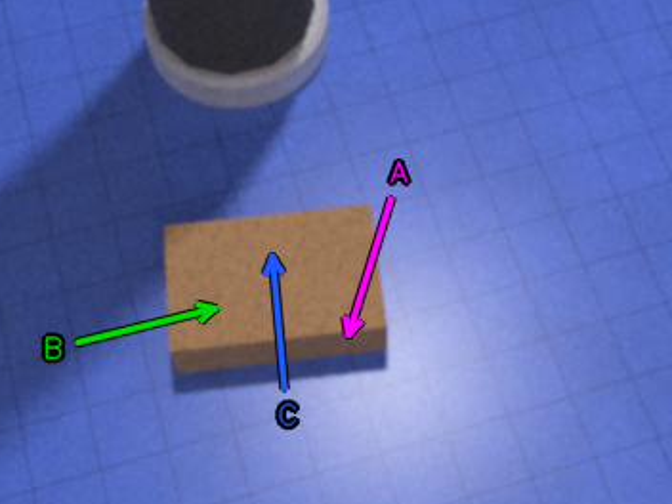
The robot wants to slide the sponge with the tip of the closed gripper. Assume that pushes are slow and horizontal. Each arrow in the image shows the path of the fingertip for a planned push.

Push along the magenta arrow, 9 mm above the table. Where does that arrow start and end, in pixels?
From (391, 198) to (348, 334)

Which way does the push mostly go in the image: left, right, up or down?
down

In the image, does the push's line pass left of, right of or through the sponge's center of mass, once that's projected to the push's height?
Right of it

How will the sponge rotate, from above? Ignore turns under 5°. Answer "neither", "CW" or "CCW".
CW
